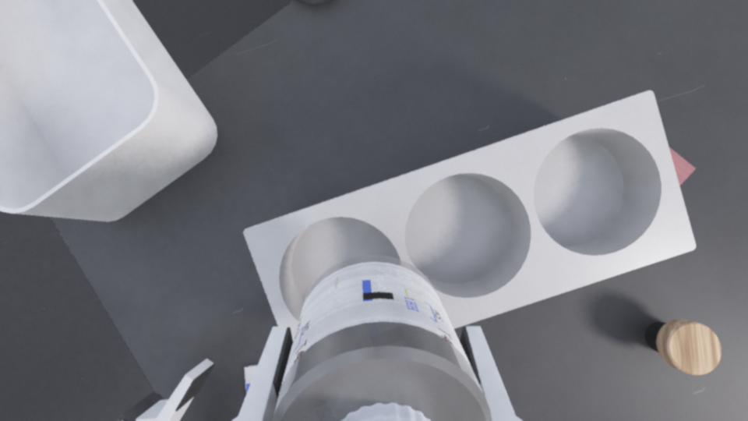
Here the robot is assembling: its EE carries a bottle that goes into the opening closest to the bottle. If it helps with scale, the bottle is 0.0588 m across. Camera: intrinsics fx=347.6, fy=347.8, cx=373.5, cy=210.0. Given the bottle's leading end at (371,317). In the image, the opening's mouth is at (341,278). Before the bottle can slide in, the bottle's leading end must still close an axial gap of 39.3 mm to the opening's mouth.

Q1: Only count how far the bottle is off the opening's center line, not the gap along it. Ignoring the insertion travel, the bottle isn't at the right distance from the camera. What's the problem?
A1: It's too far from the camera.

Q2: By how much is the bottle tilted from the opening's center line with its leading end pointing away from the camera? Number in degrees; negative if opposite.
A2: -10.0

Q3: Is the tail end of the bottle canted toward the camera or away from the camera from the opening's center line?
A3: away

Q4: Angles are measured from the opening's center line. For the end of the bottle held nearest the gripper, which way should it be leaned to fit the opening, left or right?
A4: left

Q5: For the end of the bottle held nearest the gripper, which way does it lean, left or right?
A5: right

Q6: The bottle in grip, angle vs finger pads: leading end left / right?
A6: left
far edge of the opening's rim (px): (330,338)
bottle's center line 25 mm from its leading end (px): (375,356)
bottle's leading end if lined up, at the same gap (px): (332,304)
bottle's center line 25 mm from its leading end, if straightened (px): (371,344)
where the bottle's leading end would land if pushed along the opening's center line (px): (372,289)
